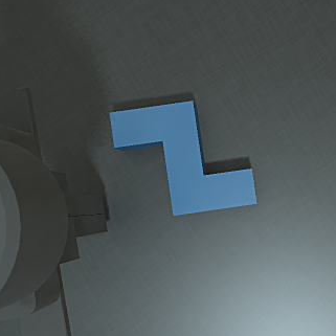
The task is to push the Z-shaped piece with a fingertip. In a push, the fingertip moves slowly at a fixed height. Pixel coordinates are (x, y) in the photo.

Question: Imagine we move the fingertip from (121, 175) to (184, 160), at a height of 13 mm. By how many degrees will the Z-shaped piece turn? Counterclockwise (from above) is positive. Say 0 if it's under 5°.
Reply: 0
